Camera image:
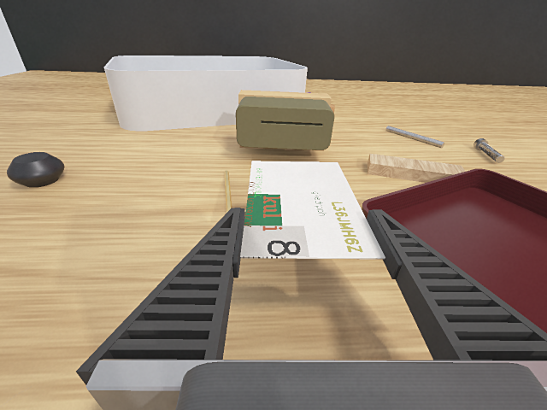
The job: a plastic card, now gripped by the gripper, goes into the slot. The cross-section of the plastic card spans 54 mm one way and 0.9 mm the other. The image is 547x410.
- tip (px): (294, 162)
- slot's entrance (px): (291, 123)
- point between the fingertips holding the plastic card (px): (306, 215)
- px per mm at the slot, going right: 1.1
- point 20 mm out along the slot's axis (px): (292, 130)
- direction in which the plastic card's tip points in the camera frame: [-0.01, -0.56, 0.83]

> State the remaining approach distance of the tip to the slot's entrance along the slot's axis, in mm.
Can't tell exactly at this size: about 66 to 93 mm. A closer look would settle it.
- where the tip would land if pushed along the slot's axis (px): (290, 123)
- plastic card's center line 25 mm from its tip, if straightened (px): (297, 180)

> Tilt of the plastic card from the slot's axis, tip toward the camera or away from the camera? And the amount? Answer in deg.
1° toward

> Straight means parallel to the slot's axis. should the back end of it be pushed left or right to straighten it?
left

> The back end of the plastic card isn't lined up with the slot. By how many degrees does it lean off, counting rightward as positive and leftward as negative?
+2°

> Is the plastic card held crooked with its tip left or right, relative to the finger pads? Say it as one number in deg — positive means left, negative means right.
0
